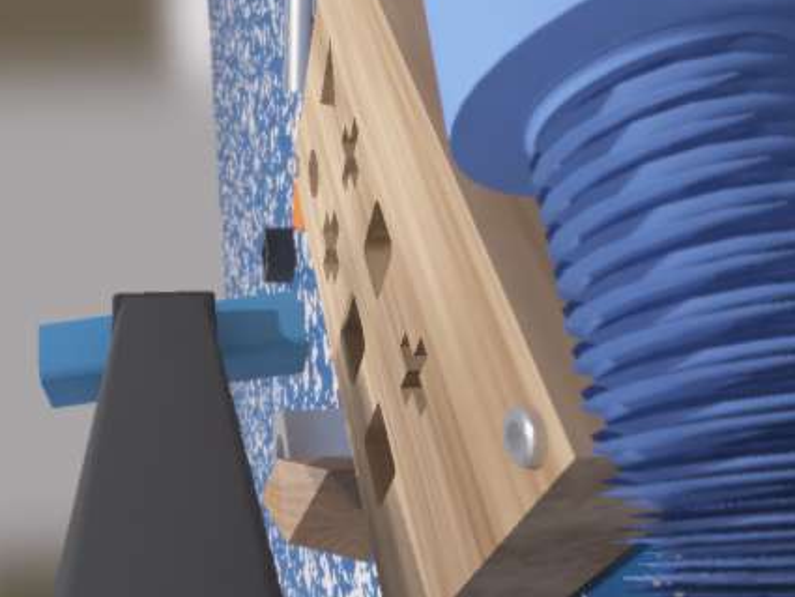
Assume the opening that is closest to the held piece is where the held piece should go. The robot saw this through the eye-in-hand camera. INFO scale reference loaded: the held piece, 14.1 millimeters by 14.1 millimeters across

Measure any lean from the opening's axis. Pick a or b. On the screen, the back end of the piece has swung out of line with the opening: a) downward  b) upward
a
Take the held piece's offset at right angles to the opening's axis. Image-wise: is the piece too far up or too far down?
Too far up
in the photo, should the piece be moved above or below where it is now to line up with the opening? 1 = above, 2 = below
2
